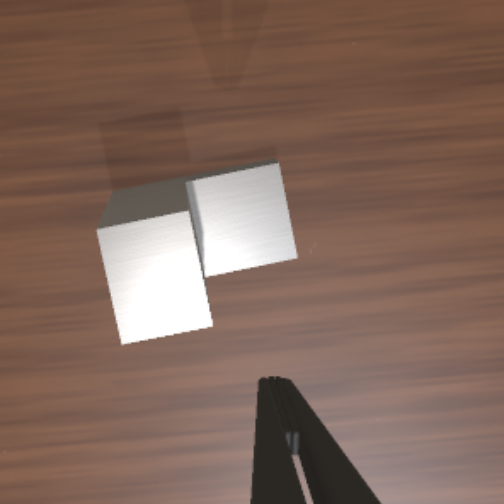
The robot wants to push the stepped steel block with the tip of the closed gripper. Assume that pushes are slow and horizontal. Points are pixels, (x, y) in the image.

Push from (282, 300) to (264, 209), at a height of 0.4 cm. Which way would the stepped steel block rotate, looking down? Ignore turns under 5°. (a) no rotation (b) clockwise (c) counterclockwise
c

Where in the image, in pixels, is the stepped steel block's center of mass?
(175, 243)

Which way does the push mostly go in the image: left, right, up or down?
up
